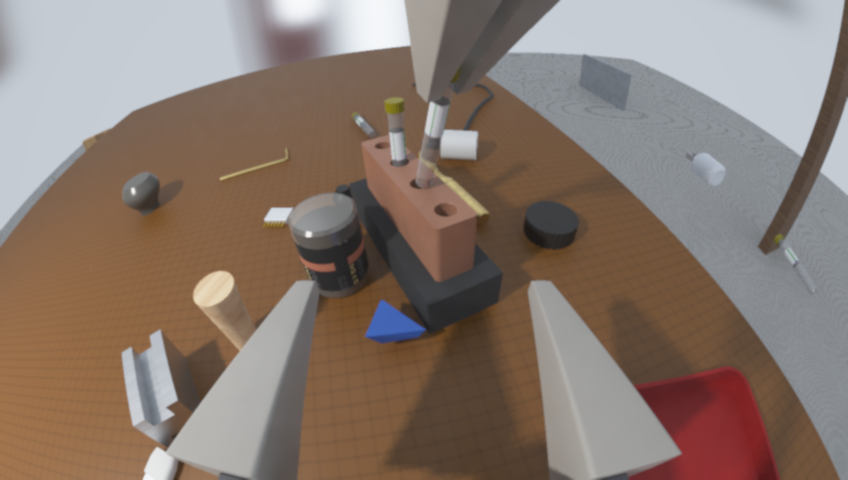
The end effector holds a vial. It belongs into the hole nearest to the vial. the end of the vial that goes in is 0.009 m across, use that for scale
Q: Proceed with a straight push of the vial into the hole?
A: Not yet. Tilt the vial's top 10° left and 14° away from the camera, pivoting on its tip. Shift the vial 2 mm left and 3 mm away from the camera. Then push it straight in.
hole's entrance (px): x=420, y=182
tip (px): x=423, y=183
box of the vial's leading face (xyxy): [416, 178, 430, 188]
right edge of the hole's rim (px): x=430, y=182
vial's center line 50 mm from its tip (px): x=438, y=109
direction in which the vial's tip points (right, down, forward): [-0.14, 0.58, 0.80]
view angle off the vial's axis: 45°
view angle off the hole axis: 58°
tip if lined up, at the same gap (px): x=420, y=181
